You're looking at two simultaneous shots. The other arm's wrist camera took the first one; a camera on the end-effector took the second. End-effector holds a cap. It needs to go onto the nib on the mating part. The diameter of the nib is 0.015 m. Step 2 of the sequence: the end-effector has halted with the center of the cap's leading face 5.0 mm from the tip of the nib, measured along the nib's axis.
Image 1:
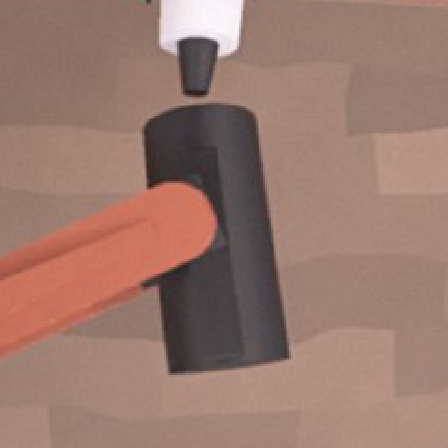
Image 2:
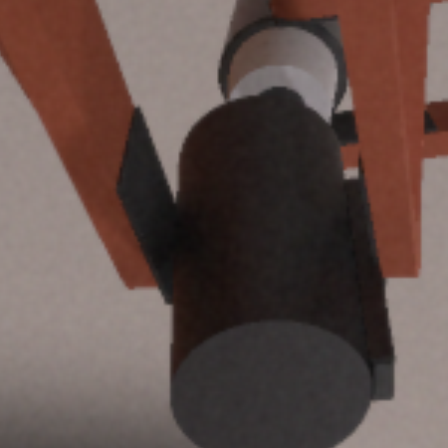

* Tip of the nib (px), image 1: (195, 93)
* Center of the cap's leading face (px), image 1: (199, 124)
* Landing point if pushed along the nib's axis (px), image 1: (200, 96)
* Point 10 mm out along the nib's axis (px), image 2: (271, 174)

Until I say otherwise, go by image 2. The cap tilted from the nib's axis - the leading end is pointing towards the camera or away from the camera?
Towards
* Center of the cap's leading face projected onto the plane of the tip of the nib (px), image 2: (262, 146)
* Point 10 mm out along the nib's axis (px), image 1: (192, 151)
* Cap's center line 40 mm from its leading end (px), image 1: (229, 363)
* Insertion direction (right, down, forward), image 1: [0.00, -0.98, 0.18]

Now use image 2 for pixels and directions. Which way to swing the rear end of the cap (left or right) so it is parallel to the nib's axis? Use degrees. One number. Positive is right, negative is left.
-5.3

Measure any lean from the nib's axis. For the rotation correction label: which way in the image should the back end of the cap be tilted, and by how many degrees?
Left, 5.3°
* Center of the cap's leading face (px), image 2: (260, 162)
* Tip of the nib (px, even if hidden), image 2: (275, 140)
